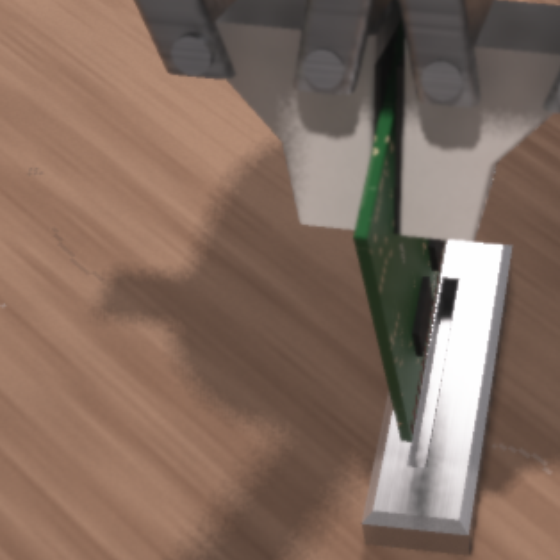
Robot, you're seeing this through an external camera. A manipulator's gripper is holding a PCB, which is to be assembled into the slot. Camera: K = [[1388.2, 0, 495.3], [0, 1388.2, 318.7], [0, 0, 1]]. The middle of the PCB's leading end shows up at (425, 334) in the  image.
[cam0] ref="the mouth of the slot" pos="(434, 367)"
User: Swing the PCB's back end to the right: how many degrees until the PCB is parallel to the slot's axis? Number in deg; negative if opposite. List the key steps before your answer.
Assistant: Tip at (425, 334)
50 mm back along its center line: (392, 133)
If it were straight, that would be at (406, 93)
The difference has a component of 16.6 px to the left
At about 8.42 px/mm, that's 16.6 / 8.42 = 2.0 mm
Its back end leans asin(2.0 / 50) = 2° that way, so its tip points to the right
So: 2
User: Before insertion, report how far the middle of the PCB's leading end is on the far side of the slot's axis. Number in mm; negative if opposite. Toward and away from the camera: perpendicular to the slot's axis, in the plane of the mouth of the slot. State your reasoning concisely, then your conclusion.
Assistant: Tip at (425, 334), slot at (434, 367)
Gap along the axis ≈ 15.4 mm
Pushed straight in, it lands at (430, 390)
Its miss has a component of 22.3 px nearer to the camera
Scale that way ≈ 5.23 px/mm
Offset = 22.3 / 5.23 = 4.3 mm
So: -4.3
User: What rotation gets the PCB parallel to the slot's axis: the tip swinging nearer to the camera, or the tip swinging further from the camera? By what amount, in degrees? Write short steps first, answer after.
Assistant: Tip at (425, 334)
50 mm back along its center line: (392, 133)
If it were straight, that would be at (406, 93)
The difference has a component of 37.1 px nearer to the camera
At about 6.05 px/mm, that's 37.1 / 6.05 = 6.1 mm
Its back end leans asin(6.1 / 50) = 7° that way, so its tip points further from the camera
So: Nearer, 7°
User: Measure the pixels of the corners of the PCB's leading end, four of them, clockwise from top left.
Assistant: (438, 233), (449, 234), (411, 443), (400, 441)
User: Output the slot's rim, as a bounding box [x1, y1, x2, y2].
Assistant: [408, 277, 458, 466]
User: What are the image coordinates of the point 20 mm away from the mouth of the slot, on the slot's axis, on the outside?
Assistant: (429, 292)
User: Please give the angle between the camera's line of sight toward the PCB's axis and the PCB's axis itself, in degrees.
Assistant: 29°
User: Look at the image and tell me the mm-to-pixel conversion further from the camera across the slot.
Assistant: 5.2
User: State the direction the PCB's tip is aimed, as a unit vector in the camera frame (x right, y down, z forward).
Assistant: [0.03, 0.48, 0.88]
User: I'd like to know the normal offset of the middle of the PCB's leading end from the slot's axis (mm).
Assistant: 4.4 mm
